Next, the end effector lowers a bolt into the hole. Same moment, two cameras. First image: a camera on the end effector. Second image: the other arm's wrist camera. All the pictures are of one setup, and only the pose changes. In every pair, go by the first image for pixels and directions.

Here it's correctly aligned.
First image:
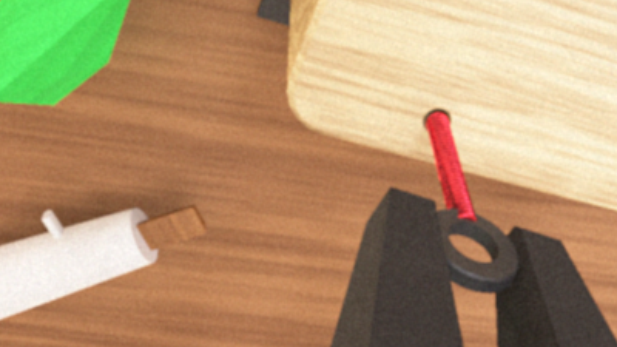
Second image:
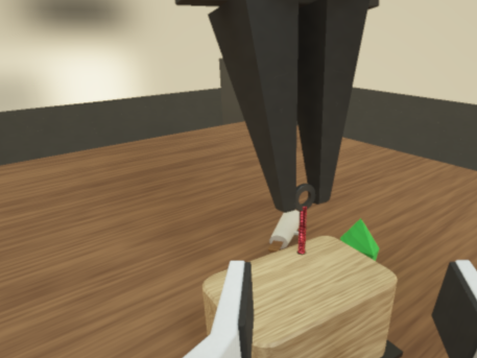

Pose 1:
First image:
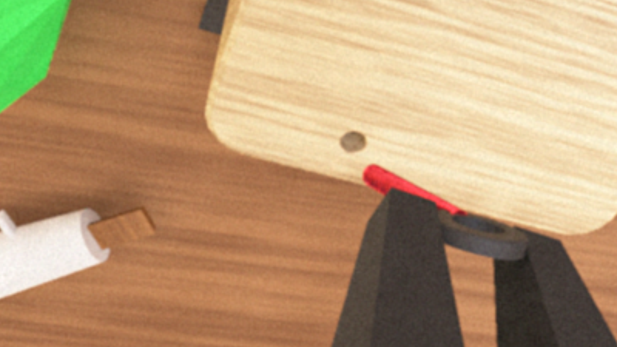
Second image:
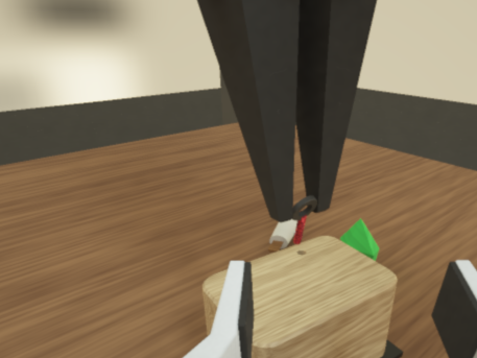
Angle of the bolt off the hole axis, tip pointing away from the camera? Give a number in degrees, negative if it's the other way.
20.5

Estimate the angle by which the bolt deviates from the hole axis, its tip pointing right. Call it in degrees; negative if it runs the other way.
-25.6

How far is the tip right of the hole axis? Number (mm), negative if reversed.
3
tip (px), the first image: (371, 174)
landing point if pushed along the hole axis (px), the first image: (369, 147)

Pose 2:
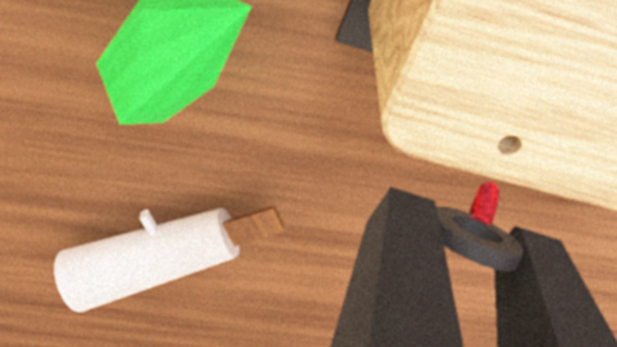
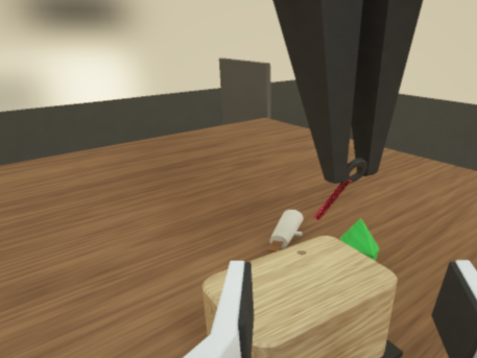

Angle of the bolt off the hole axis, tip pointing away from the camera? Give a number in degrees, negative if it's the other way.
32.3

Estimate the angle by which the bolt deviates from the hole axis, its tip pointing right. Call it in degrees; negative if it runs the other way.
5.7

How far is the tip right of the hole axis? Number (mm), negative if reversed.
-6
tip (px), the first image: (488, 192)
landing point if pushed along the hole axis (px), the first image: (471, 132)
